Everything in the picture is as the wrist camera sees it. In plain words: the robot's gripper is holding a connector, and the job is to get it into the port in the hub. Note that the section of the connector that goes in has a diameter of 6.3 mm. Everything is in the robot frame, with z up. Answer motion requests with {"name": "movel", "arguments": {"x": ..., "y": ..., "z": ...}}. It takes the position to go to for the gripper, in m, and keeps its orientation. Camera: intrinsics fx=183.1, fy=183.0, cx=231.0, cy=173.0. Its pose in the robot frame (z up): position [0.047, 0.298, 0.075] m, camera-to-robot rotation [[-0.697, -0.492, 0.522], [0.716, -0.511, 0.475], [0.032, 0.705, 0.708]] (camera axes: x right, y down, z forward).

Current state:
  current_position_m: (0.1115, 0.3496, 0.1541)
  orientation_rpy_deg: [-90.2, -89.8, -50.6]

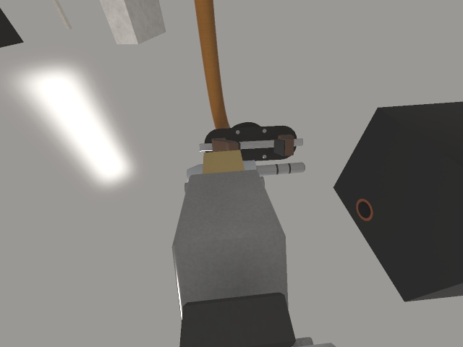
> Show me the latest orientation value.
[-90.2, -89.8, -50.6]

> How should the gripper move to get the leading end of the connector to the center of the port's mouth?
{"name": "movel", "arguments": {"x": 0.0761, "y": 0.3282, "z": 0.1399}}
